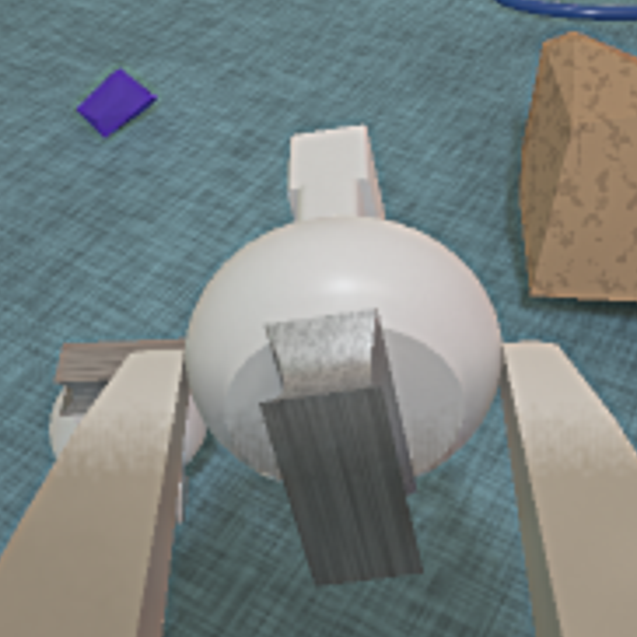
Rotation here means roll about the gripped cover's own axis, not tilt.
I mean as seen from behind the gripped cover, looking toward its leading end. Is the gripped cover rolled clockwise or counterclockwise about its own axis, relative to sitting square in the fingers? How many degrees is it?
9° counterclockwise
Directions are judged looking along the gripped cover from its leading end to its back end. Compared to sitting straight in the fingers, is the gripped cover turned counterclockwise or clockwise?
clockwise
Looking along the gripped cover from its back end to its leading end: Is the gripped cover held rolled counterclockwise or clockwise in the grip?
counterclockwise
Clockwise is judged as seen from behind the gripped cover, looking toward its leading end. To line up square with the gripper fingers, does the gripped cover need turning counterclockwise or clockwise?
clockwise
